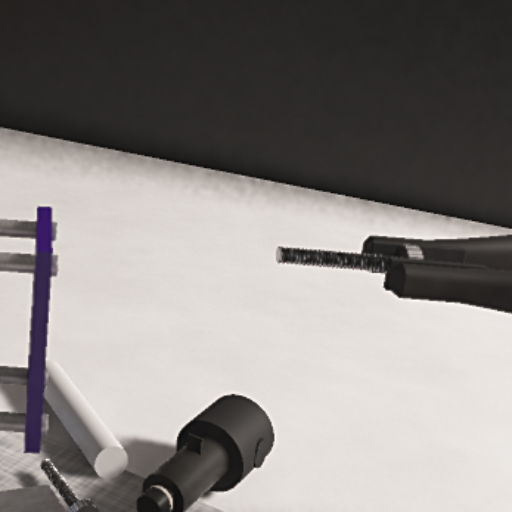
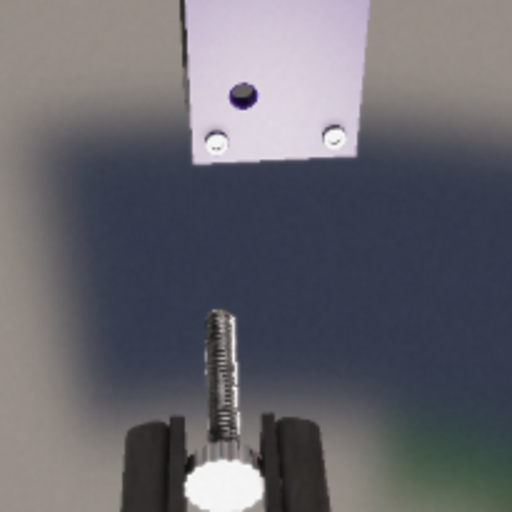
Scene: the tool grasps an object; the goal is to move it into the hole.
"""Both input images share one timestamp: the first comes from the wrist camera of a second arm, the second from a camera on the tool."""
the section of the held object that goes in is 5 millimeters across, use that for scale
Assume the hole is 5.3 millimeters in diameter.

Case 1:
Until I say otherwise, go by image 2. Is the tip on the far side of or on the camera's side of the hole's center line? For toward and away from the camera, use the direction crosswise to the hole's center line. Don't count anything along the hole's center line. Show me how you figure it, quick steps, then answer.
Image 2: tip at [219, 319], hole at [243, 96]
Image 1: tip at [277, 254], hole at [48, 275]
Let g be the gap along the axis, d the offset away from image 2's camera, and s the offset to the right in image 2
s ≈ -10.5 mm
In image 2 it looks 36.4 mm out along the axis: 0.48 g + 0.87 d + 0.04 s = 36.4
In image 1 it looks 64.7 mm out along the axis: 1.0 g + 0.01 d + 0.02 s = 64.7
Solving: g = 64.8 mm, d = 6.5 mm
Answer: Far side
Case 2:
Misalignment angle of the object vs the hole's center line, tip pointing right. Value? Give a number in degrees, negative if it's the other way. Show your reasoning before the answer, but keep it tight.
Tip at [219, 319]
30 mm back along its center line: [223, 444]
If it were straight, that would be at [232, 447]
The difference has a component of 8.1 px left
At about 6.46 px/mm, that's 8.1 / 6.46 = 1.3 mm
Its tail end leans asin(1.3 / 30) = 2° that way, so its tip points right
Answer: 2
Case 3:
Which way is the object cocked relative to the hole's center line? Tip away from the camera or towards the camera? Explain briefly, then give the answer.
If it were straight, the object would be seen about 42° from end-on
It's seen about 40° from end-on
Its tail end leans 42 - 40 = 2° towards the camera, so its tip points away from the camera
Answer: Away
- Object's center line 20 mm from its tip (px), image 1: [348, 260]
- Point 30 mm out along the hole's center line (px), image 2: [256, 172]
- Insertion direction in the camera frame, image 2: [-0.09, -0.71, 0.70]
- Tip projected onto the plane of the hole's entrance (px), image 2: [200, 128]
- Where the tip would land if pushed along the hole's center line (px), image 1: [50, 238]
